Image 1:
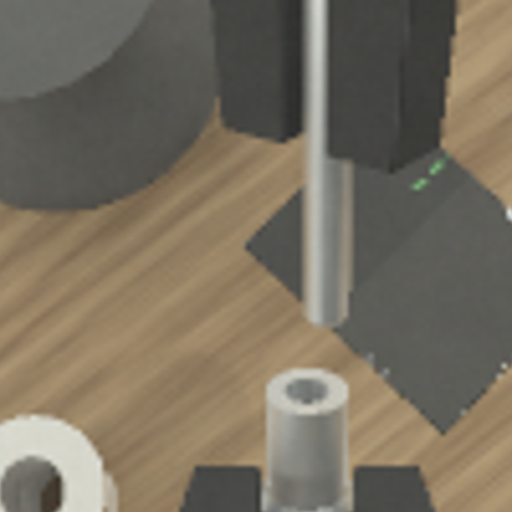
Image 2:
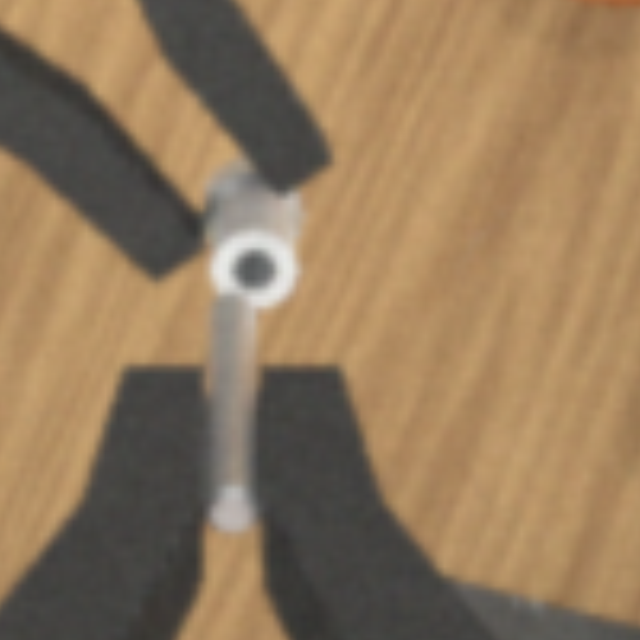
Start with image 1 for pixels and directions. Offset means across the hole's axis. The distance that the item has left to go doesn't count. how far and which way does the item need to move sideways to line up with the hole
2.2 mm left
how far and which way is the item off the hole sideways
2.2 mm right
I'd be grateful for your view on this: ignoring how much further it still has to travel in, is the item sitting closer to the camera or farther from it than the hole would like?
closer
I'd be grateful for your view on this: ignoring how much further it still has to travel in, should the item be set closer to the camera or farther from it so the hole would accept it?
farther
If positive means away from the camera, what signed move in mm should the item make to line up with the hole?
+1.7 mm
